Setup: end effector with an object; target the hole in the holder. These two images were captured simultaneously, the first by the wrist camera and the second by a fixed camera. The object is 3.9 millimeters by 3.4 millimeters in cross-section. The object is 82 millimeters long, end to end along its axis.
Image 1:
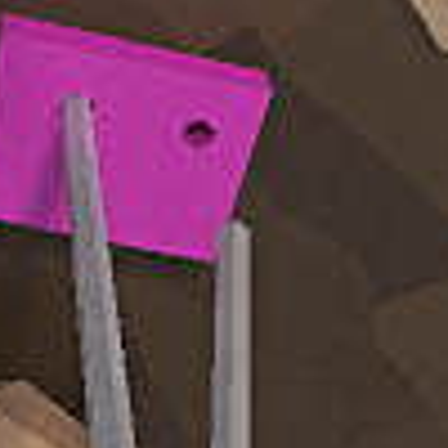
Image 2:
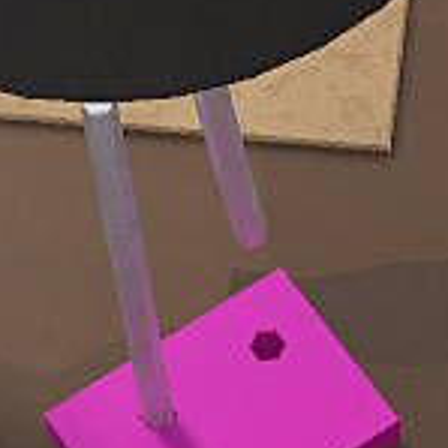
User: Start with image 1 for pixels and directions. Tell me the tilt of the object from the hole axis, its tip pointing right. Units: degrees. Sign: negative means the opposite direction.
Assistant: +9
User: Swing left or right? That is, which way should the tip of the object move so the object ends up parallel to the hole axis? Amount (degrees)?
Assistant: 9° left
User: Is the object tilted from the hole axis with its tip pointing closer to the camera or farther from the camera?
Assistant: closer
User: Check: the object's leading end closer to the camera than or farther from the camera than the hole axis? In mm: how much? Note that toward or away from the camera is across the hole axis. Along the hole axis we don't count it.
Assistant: 1.1 mm closer
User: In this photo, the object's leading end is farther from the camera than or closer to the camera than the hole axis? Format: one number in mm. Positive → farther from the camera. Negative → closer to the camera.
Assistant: -1.1
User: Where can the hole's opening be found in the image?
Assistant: (198, 135)
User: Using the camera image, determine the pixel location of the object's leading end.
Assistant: (233, 233)
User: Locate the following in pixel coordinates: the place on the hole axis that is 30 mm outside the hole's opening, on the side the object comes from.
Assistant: (230, 258)
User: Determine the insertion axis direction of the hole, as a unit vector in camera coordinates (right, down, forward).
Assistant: [-0.13, -0.30, 0.95]
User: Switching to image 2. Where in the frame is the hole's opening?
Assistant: (267, 345)
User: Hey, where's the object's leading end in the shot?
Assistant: (250, 234)
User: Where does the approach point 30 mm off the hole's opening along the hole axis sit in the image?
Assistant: (253, 231)
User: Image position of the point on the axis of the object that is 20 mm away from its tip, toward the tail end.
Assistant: (234, 177)
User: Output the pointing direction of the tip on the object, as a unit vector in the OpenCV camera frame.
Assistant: [-0.02, 0.28, 0.96]
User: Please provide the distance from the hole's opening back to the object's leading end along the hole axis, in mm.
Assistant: 26.8
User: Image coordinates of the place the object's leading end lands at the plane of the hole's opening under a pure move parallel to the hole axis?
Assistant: (263, 335)
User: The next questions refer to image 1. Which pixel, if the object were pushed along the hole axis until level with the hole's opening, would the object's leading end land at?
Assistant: (204, 126)
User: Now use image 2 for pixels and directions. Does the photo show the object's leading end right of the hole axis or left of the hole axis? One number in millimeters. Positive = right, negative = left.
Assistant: -0.3
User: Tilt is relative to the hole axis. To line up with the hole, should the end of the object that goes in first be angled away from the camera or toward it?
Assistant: toward
